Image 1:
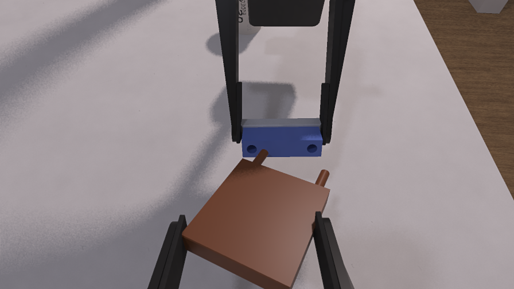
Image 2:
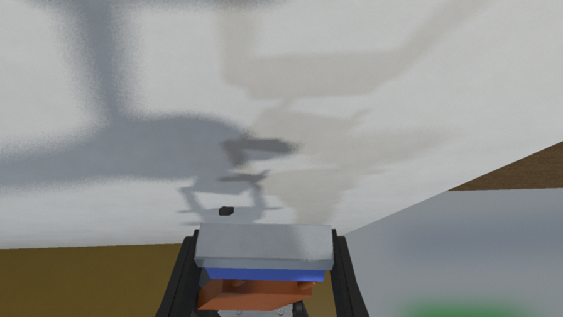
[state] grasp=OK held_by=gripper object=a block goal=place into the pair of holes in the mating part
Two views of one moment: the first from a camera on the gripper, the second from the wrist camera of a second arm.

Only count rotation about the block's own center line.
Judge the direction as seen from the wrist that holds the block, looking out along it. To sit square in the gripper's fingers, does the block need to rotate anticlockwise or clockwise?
anticlockwise
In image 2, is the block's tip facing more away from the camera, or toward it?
toward
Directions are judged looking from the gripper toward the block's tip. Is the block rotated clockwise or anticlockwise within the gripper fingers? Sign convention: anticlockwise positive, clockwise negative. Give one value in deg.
-4.0
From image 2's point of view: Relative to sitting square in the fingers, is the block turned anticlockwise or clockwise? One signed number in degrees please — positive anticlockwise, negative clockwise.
4.0
